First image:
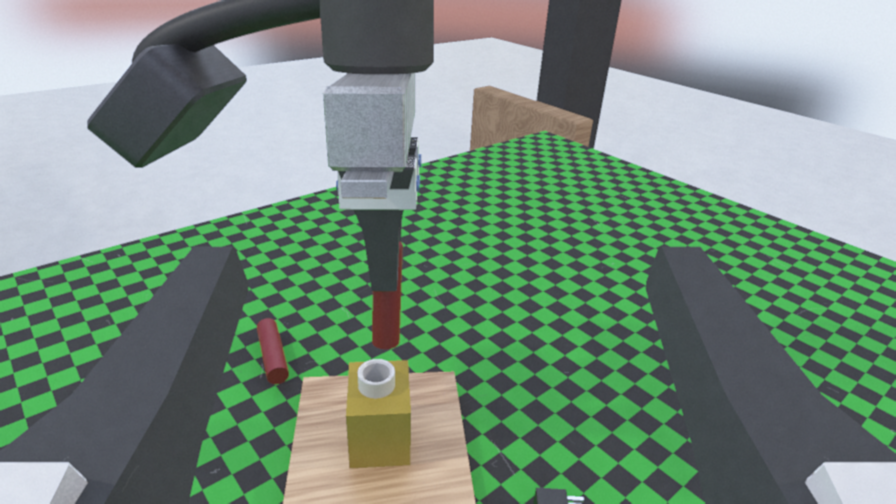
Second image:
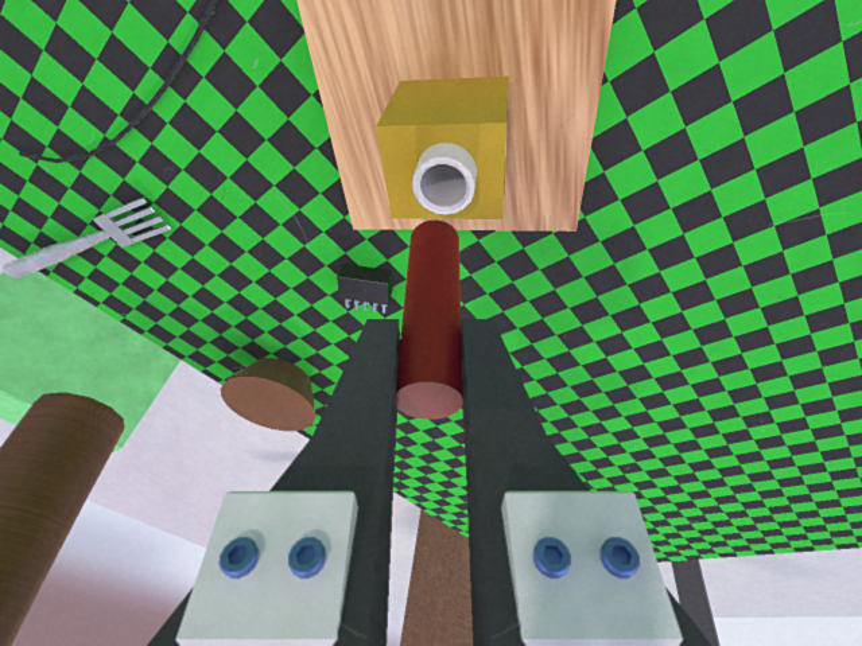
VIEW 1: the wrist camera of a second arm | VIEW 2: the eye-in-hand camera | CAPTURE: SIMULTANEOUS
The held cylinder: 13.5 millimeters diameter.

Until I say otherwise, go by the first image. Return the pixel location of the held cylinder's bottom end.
(385, 341)

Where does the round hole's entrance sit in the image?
(376, 371)

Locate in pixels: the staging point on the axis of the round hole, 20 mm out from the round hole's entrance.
(375, 340)

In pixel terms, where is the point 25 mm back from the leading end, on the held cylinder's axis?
(386, 296)

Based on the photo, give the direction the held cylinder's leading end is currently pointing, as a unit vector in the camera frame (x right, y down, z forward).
[-0.06, 0.91, 0.42]

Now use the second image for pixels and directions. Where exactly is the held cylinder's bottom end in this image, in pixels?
(434, 240)

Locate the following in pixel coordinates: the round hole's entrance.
(443, 187)

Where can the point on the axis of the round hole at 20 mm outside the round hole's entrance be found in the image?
(433, 226)

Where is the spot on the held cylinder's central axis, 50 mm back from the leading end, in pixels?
(428, 394)

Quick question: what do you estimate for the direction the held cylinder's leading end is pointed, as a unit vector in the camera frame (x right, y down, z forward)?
[0.03, -0.74, 0.67]

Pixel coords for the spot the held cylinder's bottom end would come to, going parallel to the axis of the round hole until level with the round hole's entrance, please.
(443, 202)

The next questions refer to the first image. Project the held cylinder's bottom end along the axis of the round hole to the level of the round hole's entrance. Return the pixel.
(386, 371)

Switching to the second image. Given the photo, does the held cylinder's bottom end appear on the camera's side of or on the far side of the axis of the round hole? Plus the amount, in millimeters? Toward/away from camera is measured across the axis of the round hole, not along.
far side, 4.9 mm

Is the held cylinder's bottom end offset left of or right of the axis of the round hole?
right

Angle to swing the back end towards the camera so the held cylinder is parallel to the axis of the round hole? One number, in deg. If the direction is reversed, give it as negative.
0

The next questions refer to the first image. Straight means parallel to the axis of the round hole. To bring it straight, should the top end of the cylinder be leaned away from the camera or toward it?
Lean it 6 degrees toward the camera.
